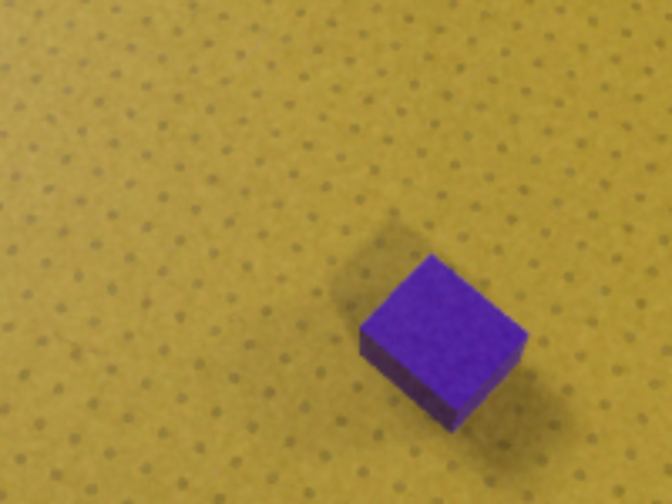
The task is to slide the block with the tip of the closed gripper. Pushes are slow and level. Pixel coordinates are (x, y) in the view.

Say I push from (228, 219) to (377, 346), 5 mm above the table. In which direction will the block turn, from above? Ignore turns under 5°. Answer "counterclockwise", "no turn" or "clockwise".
counterclockwise
